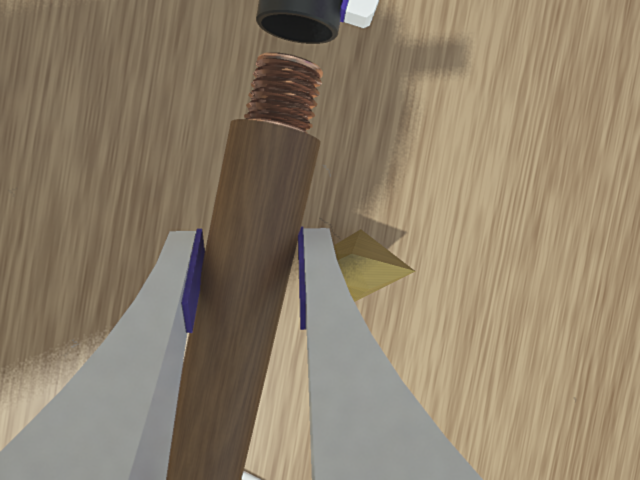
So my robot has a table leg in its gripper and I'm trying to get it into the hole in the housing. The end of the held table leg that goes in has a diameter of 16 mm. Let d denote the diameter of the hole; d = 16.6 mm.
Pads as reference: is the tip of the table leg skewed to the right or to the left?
Right

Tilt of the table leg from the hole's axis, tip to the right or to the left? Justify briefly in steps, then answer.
Tip at (290, 64)
50 mm back along its center line: (244, 278)
If it were straight, that would be at (256, 281)
The difference has a component of 12.5 px to the left
At about 4.44 px/mm, that's 12.5 / 4.44 = 2.8 mm
Its tail end leans asin(2.8 / 50) = 3° that way, so its tip points to the right
Answer: Right

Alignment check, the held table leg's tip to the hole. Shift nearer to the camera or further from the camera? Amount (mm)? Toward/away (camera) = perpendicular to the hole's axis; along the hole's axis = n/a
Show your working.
Tip at (290, 64), hole at (296, 29)
Gap along the axis ≈ 8.4 mm
Pushed straight in, it lands at (296, 28)
Its miss has a component of 0.3 px nearer to the camera
Scale that way ≈ 1.55 px/mm
Offset = 0.3 / 1.55 = 0.2 mm
Answer: Further, 0.2 mm

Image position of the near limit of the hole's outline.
(299, 15)

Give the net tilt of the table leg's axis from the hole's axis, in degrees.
3 degrees
